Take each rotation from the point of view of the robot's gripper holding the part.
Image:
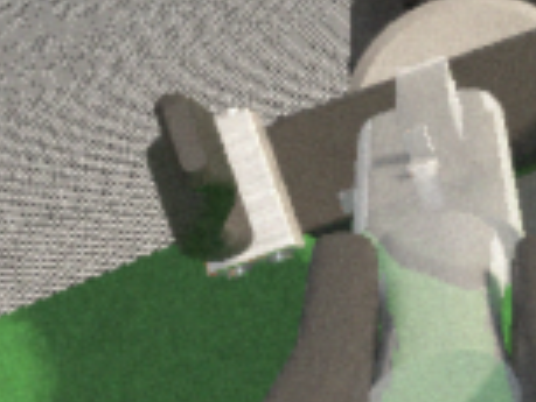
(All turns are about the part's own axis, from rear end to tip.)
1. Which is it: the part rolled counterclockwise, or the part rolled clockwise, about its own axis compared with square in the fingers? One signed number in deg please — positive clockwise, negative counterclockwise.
-17.2
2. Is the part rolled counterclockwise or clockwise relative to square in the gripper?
counterclockwise
